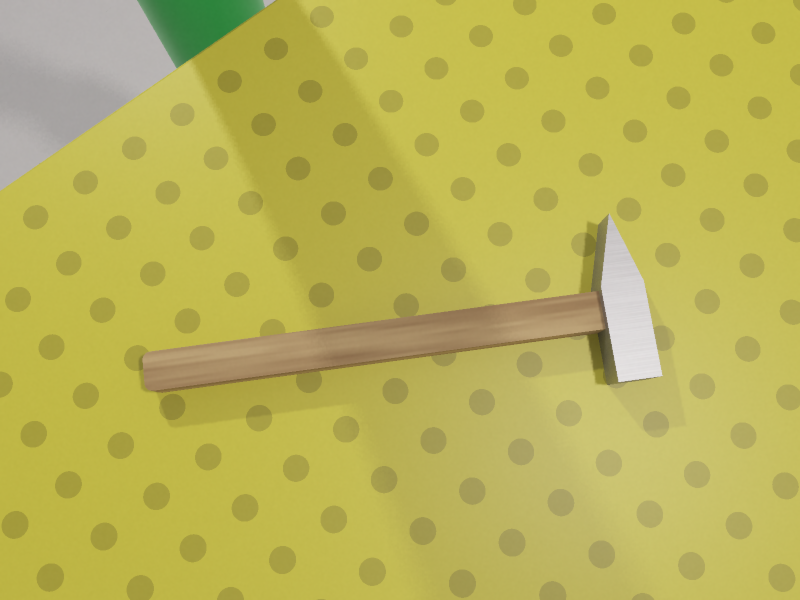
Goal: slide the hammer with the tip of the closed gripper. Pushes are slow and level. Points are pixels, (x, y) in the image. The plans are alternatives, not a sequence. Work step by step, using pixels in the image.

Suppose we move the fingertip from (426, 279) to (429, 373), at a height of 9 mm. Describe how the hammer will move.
Center of mass: (584, 318)
Looking along the push, its line passes 86 mm right of the center of mass.
Pushing on the right turns it counterclockwise.
Answer: It slides, and turns counterclockwise by about 20° (seen from above).

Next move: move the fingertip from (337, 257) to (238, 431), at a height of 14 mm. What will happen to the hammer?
Center of mass: (584, 318)
Looking along the push, its line passes 136 mm right of the center of mass.
Pushing on the right turns it counterclockwise.
Answer: It slides, and turns counterclockwise by about 15° (seen from above).

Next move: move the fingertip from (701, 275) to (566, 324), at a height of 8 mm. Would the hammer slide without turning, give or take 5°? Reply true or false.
Center of mass: (584, 318)
Looking along the push, its line passes 1 mm right of the center of mass.
That leaves almost no lever to turn it.
Answer: true
